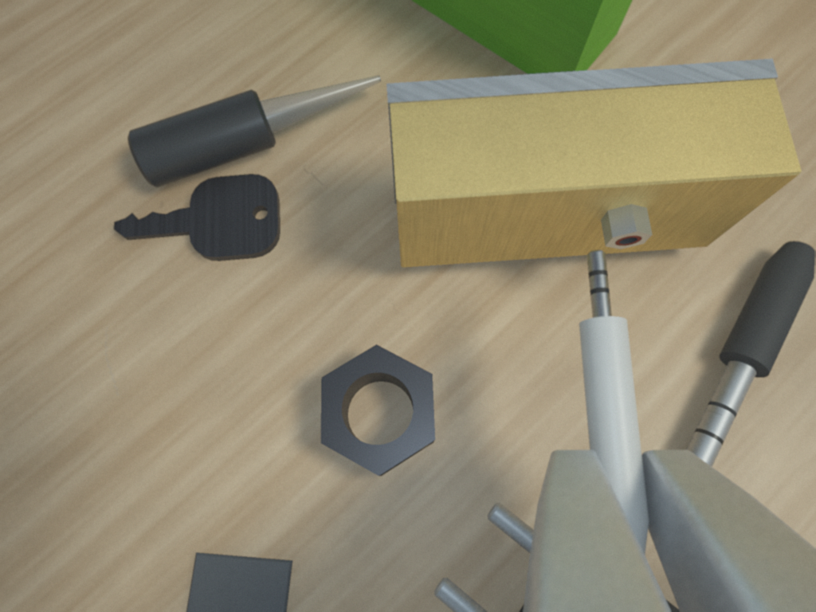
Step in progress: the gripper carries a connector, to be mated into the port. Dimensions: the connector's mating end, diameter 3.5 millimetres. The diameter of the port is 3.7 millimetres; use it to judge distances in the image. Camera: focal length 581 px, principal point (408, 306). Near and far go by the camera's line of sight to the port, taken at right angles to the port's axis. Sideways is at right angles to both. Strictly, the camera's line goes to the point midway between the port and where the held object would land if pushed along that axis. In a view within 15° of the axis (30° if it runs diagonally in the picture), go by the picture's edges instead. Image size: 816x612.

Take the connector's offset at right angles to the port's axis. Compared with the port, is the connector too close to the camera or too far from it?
Too close
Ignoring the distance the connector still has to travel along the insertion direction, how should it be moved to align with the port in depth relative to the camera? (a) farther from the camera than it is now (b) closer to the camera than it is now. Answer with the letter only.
a
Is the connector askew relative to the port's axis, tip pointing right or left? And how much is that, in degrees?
Right, 3.7 degrees
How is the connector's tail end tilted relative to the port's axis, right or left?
Left
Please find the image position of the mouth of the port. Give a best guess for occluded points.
(628, 240)
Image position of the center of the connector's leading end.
(595, 252)
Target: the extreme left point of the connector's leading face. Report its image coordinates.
(589, 253)
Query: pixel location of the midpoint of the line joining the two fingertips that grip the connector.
(613, 469)
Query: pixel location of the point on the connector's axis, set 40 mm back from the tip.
(616, 467)
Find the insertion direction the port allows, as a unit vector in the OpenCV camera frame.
[-0.07, -0.96, 0.28]
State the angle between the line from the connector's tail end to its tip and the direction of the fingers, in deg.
44.9 degrees
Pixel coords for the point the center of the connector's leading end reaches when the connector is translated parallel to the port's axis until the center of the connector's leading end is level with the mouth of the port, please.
(591, 224)
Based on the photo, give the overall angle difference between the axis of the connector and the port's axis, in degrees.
3.9 degrees
